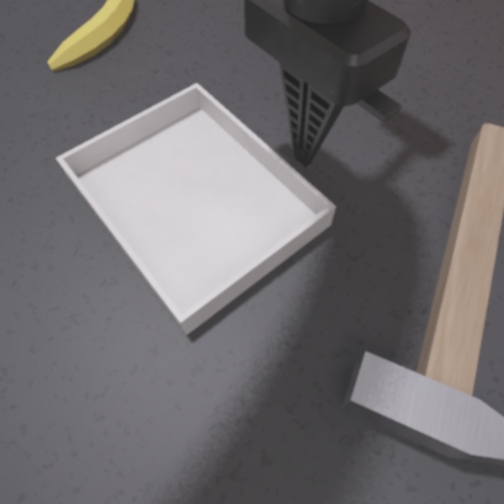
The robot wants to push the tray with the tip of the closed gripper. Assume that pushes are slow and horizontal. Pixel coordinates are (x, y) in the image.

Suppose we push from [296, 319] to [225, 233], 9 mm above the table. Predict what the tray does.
It slides along with almost no turn.
